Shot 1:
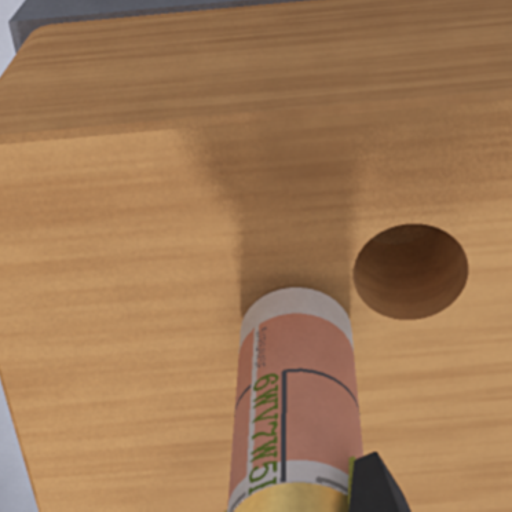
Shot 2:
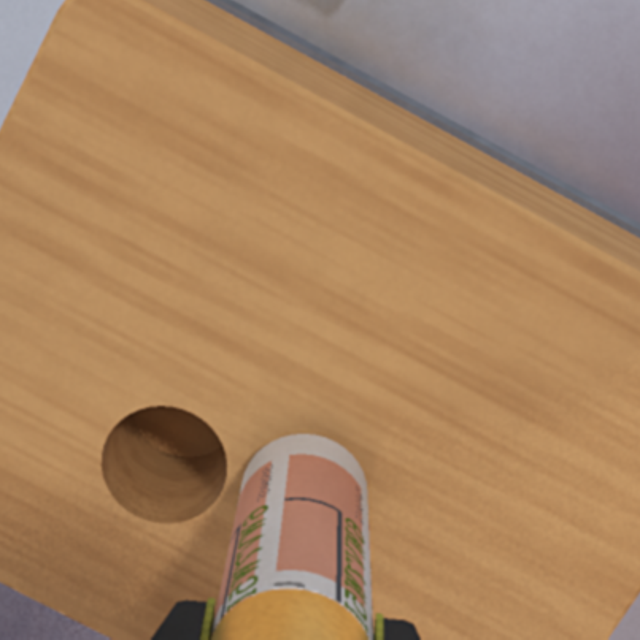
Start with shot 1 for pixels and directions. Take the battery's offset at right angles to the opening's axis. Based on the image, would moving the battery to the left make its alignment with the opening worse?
Yes
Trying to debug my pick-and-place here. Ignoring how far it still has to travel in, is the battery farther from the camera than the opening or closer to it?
Farther
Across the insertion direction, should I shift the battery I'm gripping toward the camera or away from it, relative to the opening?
I should shift it toward the camera.
